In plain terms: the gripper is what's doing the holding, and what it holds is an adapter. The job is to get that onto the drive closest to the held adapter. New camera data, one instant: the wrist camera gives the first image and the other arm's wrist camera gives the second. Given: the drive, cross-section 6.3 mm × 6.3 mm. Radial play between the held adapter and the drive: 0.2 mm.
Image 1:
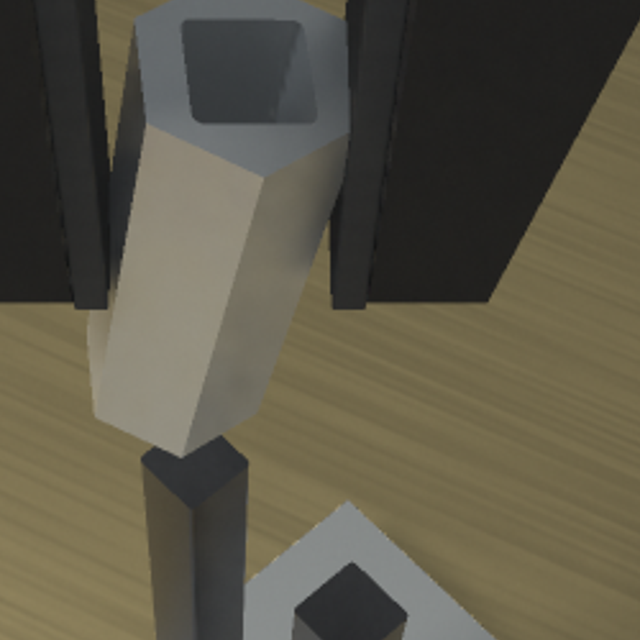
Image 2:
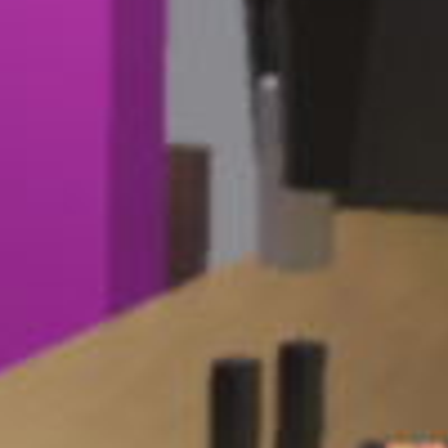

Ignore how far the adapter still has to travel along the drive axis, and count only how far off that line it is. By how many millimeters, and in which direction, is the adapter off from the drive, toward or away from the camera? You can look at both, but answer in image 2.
1 mm away from the camera
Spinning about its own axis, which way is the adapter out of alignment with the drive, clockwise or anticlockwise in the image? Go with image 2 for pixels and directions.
It's out clockwise.
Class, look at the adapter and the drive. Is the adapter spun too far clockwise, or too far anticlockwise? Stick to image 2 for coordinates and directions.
clockwise
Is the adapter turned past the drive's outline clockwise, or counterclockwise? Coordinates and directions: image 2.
clockwise
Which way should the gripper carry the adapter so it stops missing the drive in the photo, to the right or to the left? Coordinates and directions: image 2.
It should carry it to the right.
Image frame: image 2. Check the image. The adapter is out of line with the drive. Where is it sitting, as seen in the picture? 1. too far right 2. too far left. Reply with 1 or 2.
2
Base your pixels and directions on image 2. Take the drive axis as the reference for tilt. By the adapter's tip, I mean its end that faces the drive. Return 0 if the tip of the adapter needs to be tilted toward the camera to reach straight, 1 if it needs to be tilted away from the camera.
0
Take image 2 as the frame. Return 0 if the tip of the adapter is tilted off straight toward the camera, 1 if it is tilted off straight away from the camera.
1
